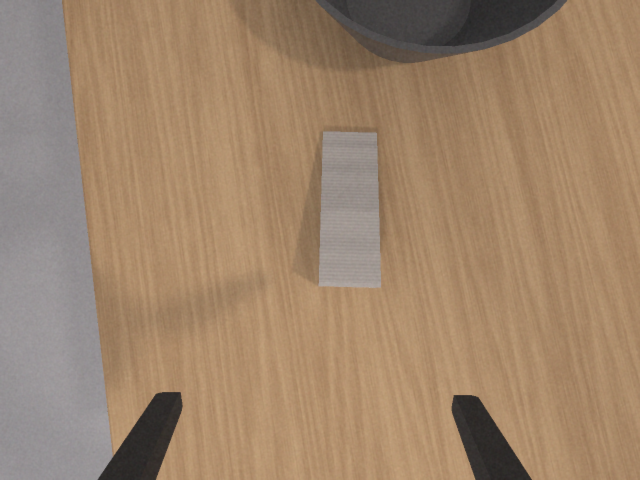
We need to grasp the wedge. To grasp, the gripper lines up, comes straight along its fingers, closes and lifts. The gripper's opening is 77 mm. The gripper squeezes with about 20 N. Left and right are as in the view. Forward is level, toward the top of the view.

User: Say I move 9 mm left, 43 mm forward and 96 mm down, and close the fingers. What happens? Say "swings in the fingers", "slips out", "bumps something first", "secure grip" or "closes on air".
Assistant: bumps something first

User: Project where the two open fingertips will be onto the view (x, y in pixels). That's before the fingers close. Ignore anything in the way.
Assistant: [226, 267] and [373, 269]

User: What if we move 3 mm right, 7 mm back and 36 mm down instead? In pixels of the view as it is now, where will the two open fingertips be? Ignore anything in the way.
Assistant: [222, 392] and [430, 394]

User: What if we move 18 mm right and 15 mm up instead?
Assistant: [233, 414] and [543, 417]

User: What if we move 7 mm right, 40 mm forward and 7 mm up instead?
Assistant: [205, 257] and [481, 260]

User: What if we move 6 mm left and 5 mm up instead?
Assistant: [153, 405] and [437, 408]

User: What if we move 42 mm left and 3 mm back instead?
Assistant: [33, 411] and [305, 414]

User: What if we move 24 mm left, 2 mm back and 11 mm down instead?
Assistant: [113, 397] and [362, 400]

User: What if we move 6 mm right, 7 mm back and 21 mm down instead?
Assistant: [220, 404] and [451, 406]
